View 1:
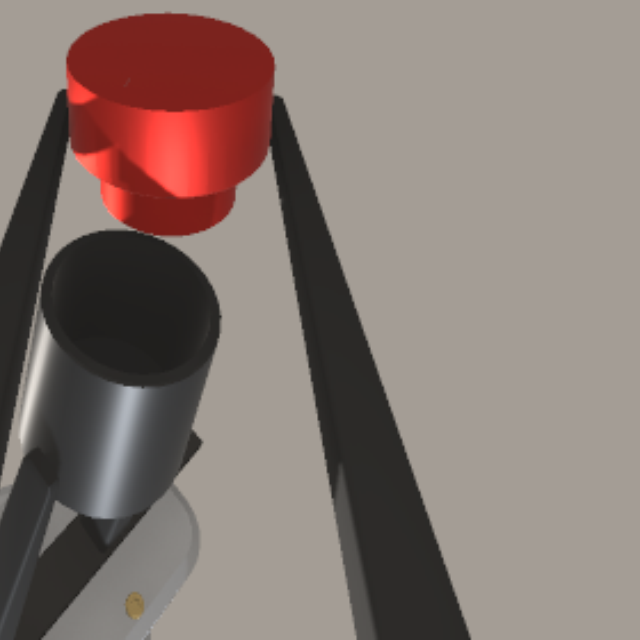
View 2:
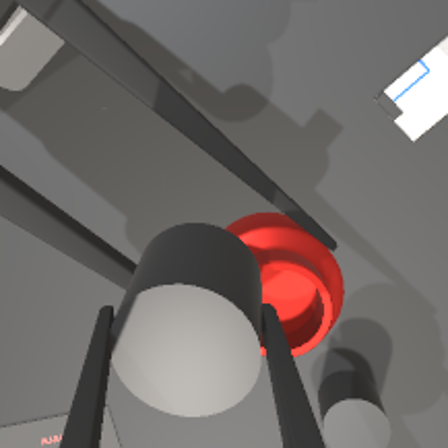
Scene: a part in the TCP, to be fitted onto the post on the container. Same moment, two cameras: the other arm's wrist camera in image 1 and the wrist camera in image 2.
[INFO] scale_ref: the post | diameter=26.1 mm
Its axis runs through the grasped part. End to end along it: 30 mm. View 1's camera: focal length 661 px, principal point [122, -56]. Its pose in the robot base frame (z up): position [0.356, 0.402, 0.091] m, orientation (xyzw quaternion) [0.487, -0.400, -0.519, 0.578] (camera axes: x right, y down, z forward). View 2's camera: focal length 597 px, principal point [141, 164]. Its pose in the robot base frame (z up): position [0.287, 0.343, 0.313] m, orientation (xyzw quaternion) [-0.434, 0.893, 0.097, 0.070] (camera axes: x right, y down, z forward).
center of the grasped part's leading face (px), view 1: [131, 297]
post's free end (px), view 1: [167, 189]
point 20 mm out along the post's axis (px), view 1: [166, 271]
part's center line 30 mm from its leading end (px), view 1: [103, 420]
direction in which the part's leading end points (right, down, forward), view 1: [0.17, -0.93, -0.34]
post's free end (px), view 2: [280, 310]
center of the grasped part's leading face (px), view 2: [198, 279]
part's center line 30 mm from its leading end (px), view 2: [183, 351]
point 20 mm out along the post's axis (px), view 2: [292, 346]
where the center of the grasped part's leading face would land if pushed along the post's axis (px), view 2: [198, 273]
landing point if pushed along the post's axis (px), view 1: [131, 276]
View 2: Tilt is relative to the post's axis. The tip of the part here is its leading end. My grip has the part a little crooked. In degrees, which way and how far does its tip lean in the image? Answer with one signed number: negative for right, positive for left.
-7.2°
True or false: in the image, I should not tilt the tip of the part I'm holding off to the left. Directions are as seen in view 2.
False
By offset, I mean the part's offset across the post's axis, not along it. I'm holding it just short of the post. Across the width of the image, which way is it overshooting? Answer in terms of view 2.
To the left.
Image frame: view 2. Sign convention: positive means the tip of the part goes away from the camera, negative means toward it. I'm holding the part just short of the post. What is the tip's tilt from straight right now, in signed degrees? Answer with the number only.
-7.8
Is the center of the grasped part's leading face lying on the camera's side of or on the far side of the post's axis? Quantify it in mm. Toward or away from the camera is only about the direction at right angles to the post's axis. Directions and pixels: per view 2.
camera's side, 13.0 mm
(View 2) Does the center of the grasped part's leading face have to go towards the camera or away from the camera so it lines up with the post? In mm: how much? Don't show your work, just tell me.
away, 13.0 mm
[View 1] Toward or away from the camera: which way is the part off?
Toward the camera
